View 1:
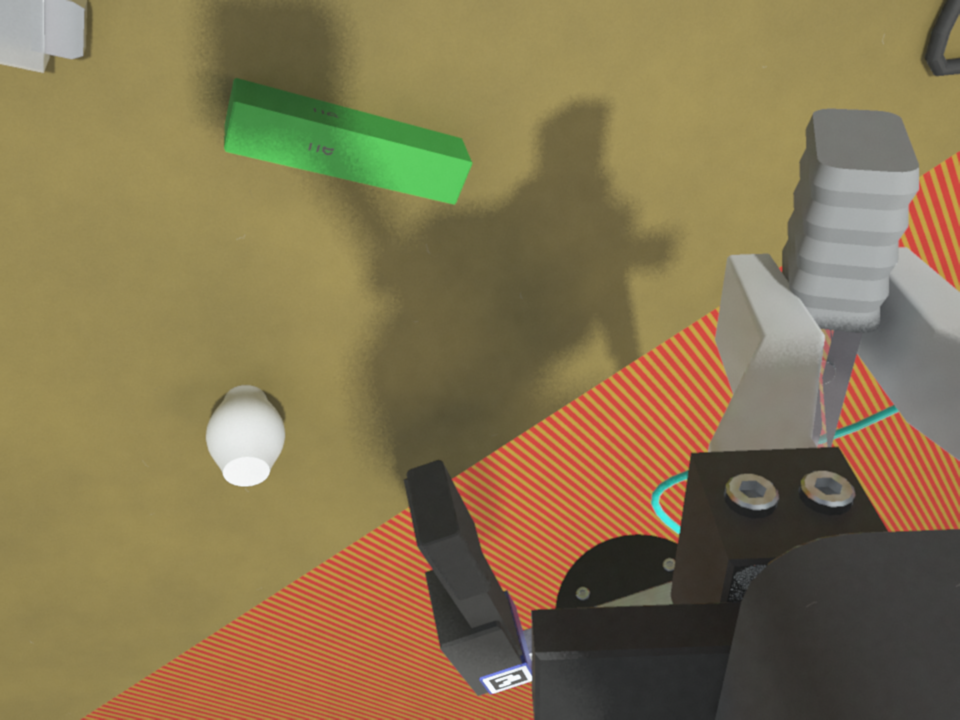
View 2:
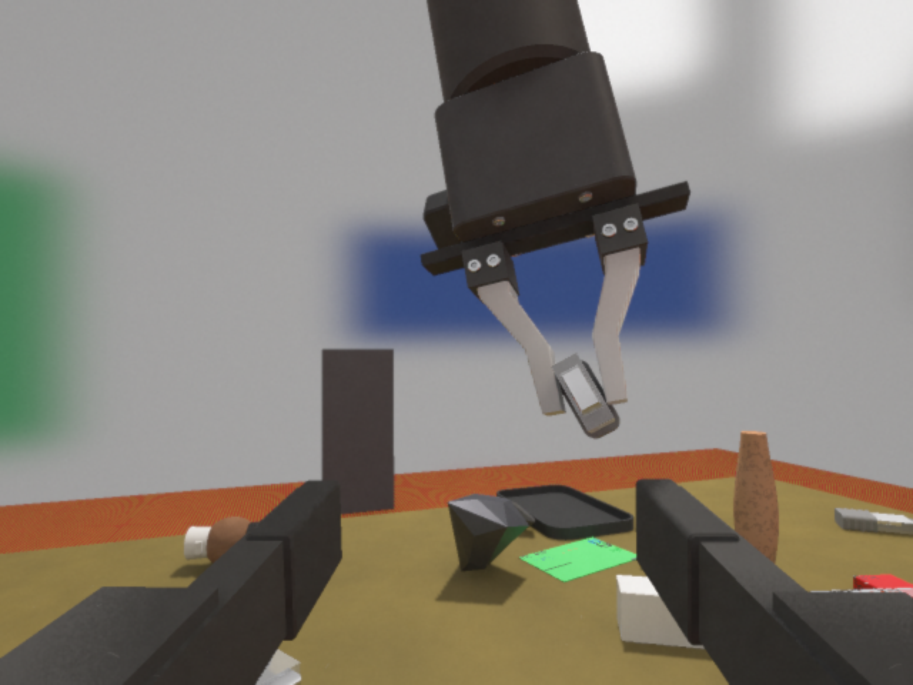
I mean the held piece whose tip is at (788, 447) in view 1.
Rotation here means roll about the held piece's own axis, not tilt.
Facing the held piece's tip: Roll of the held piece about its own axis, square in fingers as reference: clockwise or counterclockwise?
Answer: Counterclockwise
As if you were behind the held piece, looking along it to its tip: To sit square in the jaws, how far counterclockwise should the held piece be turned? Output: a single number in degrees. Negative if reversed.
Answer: 18
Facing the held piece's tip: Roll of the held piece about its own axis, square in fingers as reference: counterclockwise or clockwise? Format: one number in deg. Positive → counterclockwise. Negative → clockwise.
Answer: 18
